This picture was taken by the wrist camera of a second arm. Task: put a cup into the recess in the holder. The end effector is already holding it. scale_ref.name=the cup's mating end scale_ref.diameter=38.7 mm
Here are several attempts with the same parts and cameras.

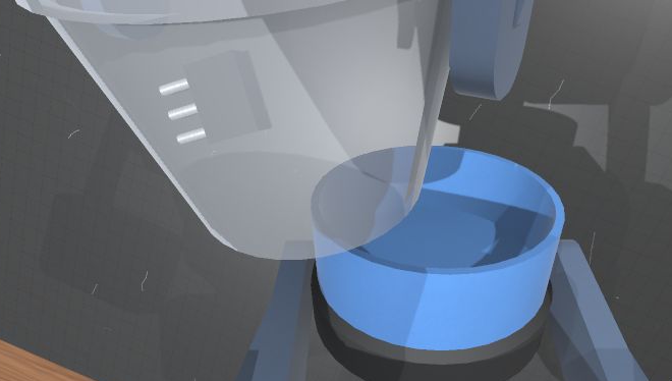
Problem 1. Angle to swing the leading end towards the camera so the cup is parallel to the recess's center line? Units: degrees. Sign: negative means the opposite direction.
7.1
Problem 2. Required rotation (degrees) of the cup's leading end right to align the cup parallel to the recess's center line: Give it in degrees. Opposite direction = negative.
-4.3
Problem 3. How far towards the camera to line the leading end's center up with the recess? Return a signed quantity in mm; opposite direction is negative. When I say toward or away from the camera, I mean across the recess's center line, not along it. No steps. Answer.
-3

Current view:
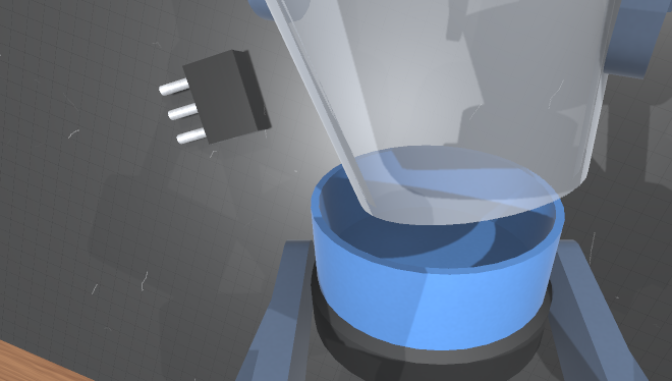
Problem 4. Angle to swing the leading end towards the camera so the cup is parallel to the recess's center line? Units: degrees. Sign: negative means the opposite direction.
-9.1
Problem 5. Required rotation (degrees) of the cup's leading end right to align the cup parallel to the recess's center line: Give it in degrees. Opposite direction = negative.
-13.0
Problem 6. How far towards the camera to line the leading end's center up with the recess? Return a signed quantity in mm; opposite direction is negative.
-2

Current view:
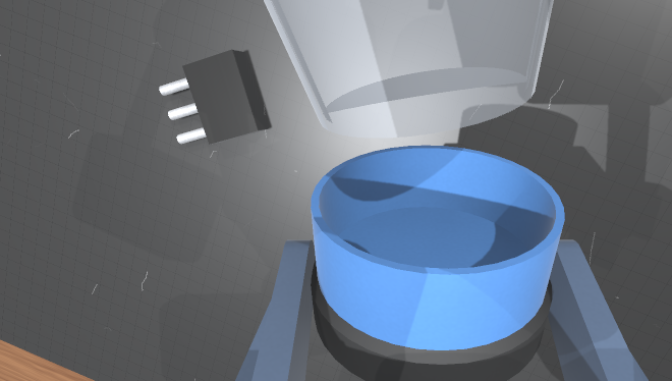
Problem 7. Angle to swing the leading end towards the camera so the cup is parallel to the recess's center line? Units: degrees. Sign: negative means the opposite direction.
-3.4
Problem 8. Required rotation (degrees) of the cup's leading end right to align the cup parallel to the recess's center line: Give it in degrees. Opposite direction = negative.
-10.0
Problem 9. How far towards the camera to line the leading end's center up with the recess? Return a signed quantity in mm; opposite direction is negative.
8

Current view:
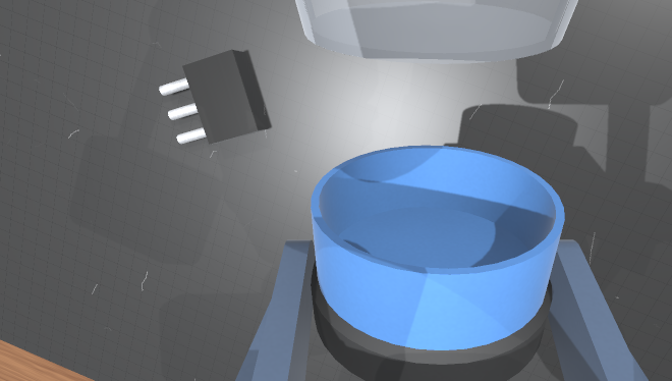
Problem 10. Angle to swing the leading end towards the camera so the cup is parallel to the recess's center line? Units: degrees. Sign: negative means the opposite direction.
0.0
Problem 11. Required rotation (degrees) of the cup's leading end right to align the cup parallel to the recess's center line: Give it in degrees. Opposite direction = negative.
0.0
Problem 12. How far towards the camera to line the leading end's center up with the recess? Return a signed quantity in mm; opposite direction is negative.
1

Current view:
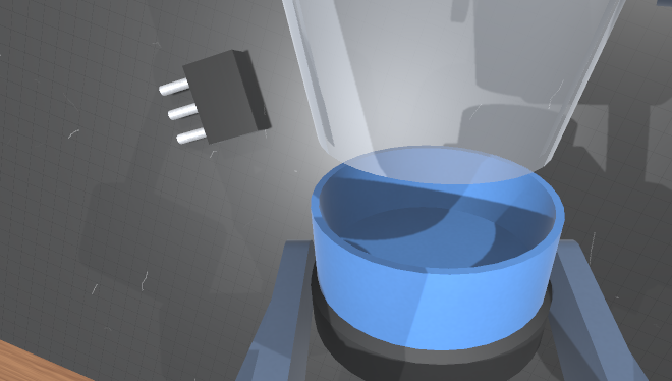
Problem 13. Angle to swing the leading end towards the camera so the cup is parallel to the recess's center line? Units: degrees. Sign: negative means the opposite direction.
-3.6
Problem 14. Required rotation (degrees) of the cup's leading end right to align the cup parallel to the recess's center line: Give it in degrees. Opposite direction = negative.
1.1
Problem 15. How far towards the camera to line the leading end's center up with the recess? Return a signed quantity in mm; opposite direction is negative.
-3

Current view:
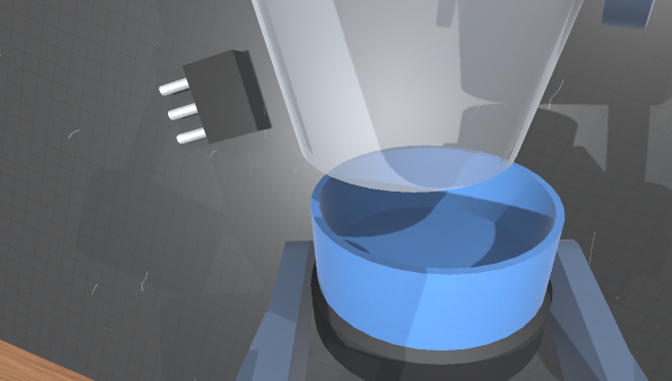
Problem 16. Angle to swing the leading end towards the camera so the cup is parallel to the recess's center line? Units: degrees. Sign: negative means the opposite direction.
0.7
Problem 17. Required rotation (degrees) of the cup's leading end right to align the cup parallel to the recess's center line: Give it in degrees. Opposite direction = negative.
0.3
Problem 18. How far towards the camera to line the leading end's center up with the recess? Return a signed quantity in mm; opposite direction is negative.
2

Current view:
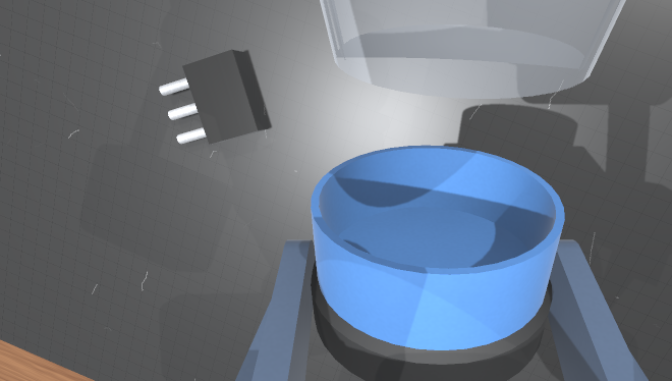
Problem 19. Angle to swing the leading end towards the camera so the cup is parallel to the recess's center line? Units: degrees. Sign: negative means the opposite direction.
0.0
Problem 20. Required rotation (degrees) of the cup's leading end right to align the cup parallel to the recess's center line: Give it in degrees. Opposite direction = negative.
0.4
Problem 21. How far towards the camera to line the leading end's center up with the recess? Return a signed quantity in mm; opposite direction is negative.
-1

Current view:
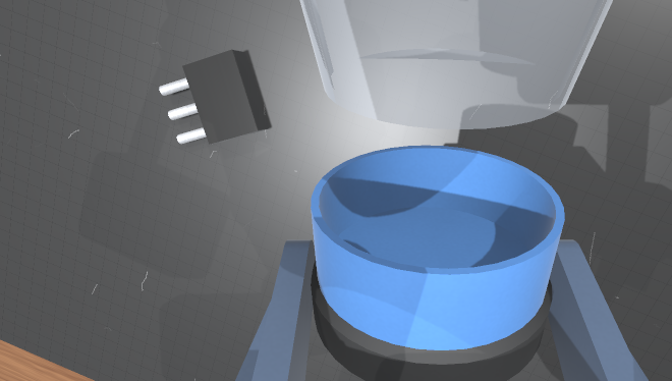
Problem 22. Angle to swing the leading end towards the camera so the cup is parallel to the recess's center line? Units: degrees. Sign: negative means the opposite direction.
0.0
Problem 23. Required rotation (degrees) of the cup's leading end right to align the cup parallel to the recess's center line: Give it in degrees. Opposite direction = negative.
0.0
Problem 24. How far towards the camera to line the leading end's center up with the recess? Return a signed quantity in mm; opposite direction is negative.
0
